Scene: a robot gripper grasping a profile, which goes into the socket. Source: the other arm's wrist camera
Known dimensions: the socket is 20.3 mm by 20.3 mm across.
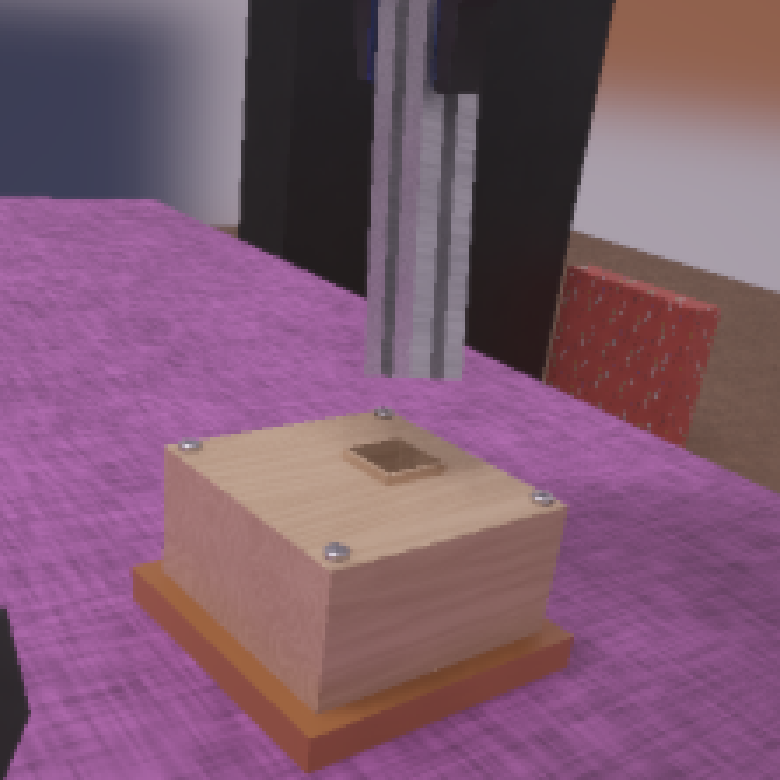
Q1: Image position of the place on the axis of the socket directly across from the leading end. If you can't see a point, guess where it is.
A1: (403, 379)
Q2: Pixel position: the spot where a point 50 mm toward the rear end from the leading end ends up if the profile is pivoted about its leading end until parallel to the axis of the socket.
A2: (436, 197)
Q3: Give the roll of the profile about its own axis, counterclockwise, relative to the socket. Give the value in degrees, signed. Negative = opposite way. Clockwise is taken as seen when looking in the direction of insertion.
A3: 0.5
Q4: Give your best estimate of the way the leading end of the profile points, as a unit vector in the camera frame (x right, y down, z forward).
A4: [-0.04, 0.98, 0.17]
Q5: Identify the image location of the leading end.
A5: (412, 377)
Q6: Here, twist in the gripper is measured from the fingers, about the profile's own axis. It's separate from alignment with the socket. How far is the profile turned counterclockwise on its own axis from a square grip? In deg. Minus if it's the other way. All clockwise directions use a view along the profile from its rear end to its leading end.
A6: -1.2
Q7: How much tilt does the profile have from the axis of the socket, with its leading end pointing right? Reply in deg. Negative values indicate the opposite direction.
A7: 4.7
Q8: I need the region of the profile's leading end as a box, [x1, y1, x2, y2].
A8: [364, 375, 461, 379]
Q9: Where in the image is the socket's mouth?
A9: (394, 455)
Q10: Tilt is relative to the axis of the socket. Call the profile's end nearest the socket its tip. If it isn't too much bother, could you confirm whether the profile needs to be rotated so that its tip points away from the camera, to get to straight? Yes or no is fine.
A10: Yes
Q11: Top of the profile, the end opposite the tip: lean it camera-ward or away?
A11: Camera-ward
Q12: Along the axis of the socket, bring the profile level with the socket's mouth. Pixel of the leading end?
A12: (403, 452)
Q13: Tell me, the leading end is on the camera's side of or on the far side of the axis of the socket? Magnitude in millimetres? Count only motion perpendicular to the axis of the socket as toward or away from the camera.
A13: Can't tell exactly from this view: somewhere between 7 mm to the camera's side and 5 mm to the far side. A closer look or another angle would help.
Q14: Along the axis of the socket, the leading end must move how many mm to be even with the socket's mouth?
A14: 23 mm
